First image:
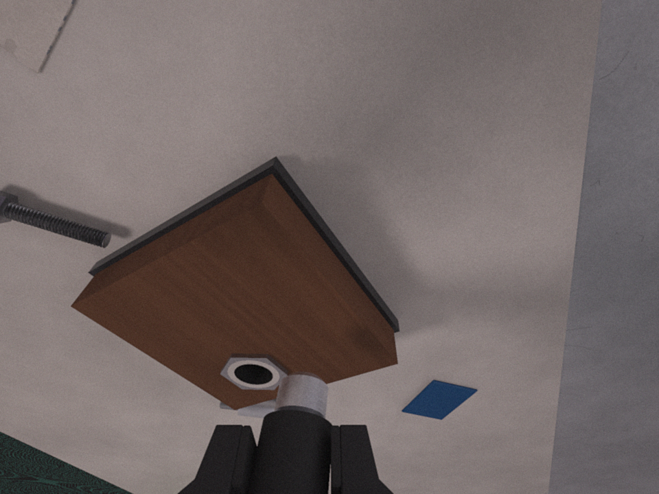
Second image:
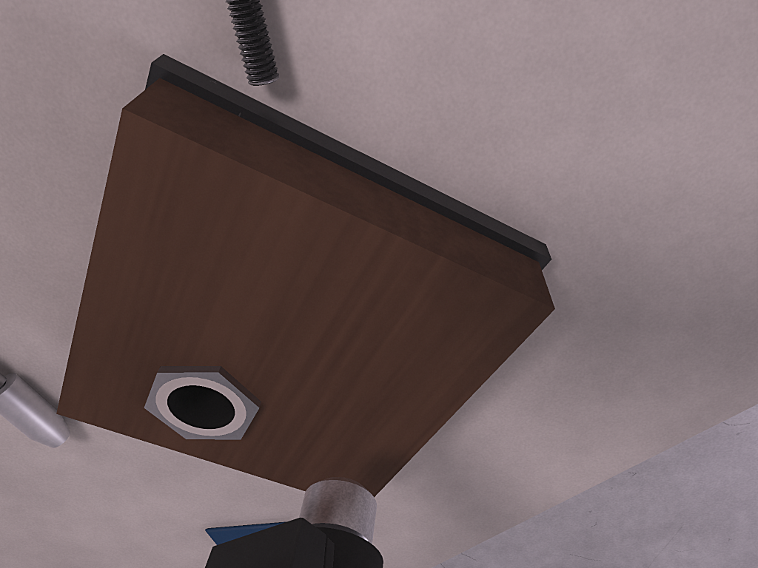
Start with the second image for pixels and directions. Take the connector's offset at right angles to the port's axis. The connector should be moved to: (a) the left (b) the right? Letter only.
a
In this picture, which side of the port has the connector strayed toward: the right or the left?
It has strayed toward the right.
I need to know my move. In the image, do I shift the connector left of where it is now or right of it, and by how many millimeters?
Left of it, 35.1 mm
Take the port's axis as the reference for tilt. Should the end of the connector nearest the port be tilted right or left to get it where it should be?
left
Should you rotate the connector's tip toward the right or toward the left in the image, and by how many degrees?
Toward the left, 4°
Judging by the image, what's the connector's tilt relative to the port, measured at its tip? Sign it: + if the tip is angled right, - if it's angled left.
4°
